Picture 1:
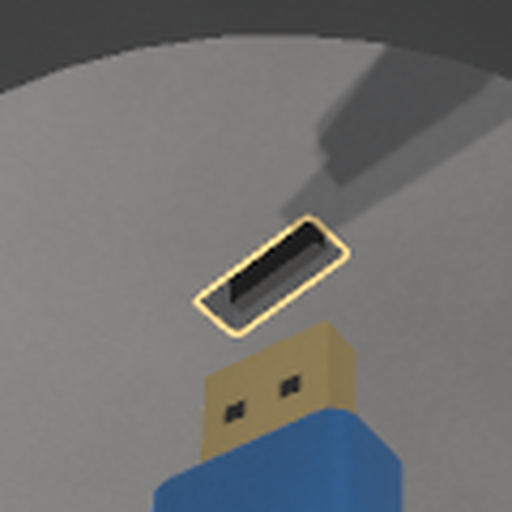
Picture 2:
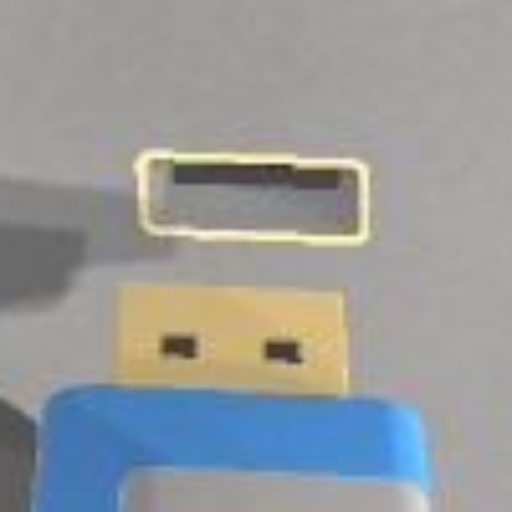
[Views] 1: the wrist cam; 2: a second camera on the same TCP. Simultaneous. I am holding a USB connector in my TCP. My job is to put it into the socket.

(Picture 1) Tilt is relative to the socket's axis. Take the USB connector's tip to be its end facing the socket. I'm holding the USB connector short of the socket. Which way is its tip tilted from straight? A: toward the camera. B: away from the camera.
A
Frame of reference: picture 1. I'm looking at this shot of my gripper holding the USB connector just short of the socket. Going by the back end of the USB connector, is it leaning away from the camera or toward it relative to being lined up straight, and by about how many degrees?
Away from the camera, 5.9°
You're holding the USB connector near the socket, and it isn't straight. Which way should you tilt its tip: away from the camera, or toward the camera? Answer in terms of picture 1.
away
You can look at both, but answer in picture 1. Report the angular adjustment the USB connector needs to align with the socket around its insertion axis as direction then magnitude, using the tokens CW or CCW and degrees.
CCW 5.8
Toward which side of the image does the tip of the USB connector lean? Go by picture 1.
Right
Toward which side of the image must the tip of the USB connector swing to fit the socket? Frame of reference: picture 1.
Left
